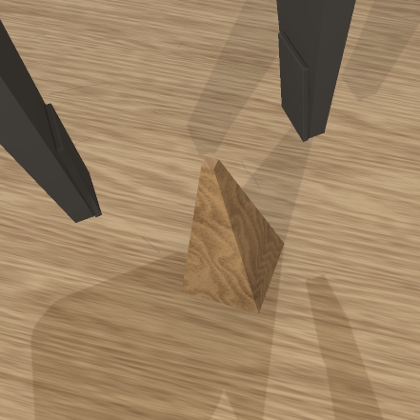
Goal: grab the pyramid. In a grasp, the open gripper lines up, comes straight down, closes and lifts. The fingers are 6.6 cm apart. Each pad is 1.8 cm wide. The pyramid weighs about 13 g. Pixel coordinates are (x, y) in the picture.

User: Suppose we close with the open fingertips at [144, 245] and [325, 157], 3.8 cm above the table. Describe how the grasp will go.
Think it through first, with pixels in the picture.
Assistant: Way in: clear.
The fingers overlap it by 2.7 cm from their tips.
Width at the pads: 1.9 cm
Once gripped, the pads press on it about 15° from head-on.
Weight: about 13 g
Center of mass: [228, 243], 0.0 cm horizontally from the middle of where it's gripped
The pads can hold that.
Answer: It's held firmly, and lifts cleanly.
